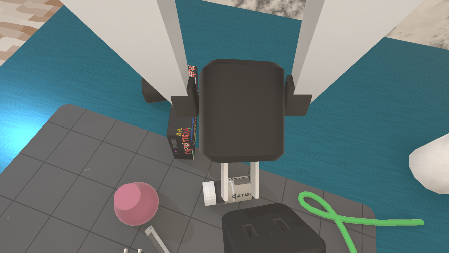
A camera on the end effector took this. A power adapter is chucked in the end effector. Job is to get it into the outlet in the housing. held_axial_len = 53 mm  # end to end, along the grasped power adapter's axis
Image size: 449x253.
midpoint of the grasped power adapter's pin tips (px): (239, 197)
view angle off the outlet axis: 58.2 degrees
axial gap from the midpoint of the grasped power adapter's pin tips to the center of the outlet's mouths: 9.0 mm
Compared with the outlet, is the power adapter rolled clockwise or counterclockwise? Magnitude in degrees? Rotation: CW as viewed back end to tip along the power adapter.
counterclockwise, 1.2 degrees
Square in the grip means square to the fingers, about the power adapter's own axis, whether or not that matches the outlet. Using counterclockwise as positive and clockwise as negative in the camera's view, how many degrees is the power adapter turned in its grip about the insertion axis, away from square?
+16.0°
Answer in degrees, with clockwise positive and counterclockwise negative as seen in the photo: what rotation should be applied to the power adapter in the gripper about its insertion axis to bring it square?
+16.0°
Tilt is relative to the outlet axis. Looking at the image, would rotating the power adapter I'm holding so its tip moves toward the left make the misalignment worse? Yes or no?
Yes
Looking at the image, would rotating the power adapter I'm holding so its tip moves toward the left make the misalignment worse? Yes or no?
Yes
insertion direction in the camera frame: [0.08, 0.99, 0.11]
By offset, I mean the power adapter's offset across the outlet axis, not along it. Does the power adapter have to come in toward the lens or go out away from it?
in
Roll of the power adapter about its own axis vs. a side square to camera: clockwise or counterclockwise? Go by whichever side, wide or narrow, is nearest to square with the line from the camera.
counterclockwise
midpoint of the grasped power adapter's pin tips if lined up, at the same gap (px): (264, 204)
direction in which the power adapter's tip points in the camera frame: [0.00, 1.00, 0.01]
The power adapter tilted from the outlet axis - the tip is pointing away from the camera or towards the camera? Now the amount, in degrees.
towards, 6.7 degrees
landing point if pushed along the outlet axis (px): (241, 218)
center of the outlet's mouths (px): (265, 227)
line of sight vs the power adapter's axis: 71.5 degrees
